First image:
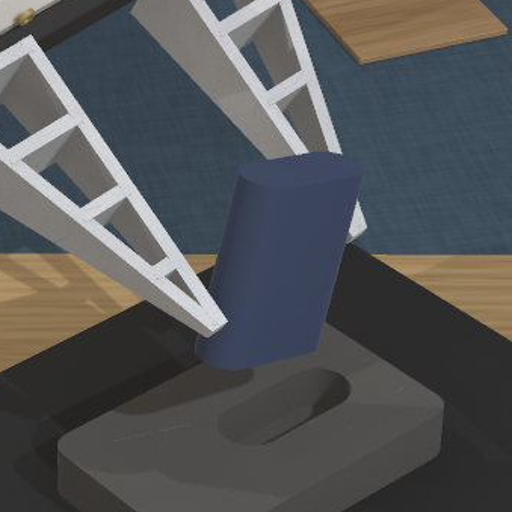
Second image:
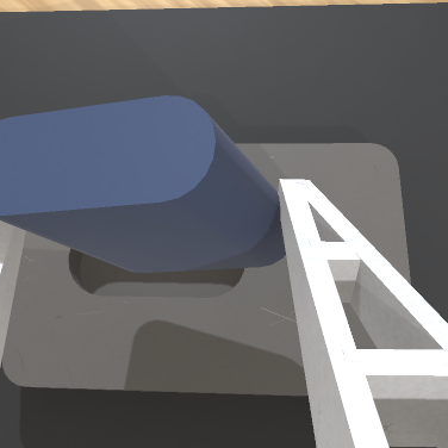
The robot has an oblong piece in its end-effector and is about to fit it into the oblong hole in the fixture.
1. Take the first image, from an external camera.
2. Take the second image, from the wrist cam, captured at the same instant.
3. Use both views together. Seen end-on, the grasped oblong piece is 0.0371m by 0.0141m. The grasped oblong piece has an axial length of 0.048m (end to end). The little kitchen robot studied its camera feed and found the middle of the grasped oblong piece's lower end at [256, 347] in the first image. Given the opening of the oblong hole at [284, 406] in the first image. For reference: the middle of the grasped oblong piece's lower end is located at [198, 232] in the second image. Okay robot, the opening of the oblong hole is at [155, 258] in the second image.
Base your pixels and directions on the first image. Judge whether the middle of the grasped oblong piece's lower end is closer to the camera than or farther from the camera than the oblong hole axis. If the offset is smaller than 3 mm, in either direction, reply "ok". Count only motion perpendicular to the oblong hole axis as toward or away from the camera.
Closer

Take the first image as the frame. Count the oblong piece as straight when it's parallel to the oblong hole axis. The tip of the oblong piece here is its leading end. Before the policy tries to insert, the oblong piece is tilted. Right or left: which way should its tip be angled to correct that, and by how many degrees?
Right, 11 degrees

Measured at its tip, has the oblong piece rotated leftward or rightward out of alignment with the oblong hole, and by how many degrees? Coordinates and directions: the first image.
Leftward, 11°

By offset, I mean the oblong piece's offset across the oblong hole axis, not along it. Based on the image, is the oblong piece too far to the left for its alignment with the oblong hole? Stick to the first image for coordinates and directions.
Yes

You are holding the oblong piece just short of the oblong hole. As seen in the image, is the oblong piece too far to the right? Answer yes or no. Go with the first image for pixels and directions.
No

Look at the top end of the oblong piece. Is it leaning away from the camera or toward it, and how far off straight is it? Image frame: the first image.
Away from the camera, 11 degrees

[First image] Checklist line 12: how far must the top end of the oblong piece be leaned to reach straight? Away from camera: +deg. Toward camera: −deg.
-11°
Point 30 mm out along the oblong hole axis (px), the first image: [289, 309]
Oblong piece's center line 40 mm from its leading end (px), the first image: [294, 198]
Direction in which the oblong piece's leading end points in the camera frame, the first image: [-0.18, 0.87, 0.46]
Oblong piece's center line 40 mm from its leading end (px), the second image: [105, 172]
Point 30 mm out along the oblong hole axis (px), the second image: [137, 227]
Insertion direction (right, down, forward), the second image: [0.09, 0.40, 0.91]
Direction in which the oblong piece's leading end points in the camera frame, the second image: [0.36, 0.38, 0.85]
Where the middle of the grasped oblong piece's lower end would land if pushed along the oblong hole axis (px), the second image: [205, 256]
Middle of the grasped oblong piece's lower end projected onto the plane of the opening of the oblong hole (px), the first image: [254, 425]
